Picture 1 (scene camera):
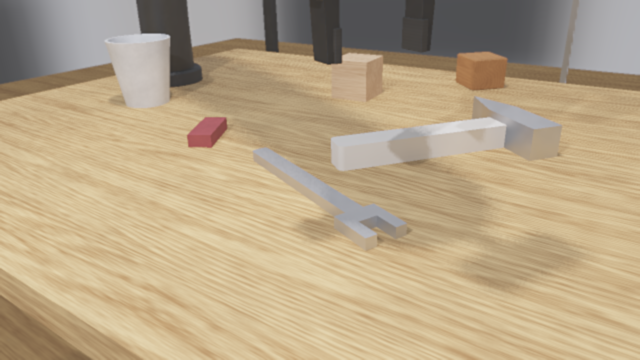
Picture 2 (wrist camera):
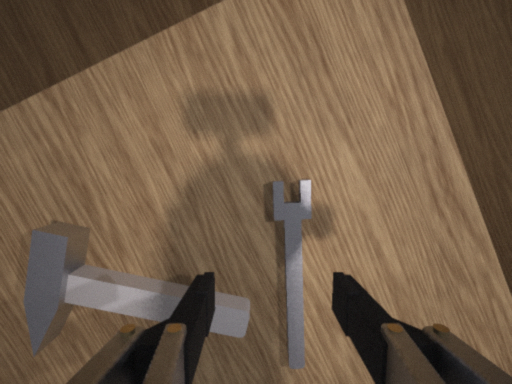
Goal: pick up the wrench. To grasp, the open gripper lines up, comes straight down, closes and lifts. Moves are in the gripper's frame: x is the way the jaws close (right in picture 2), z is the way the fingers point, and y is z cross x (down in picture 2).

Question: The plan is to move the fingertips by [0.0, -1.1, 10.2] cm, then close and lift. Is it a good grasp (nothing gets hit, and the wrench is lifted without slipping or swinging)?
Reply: No

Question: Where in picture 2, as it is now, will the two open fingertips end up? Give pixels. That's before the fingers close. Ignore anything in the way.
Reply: [231, 222] and [297, 222]

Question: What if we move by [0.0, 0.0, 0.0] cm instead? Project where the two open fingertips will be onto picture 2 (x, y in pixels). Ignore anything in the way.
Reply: [215, 291] and [332, 290]

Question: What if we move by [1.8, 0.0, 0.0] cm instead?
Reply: [250, 290] and [366, 290]
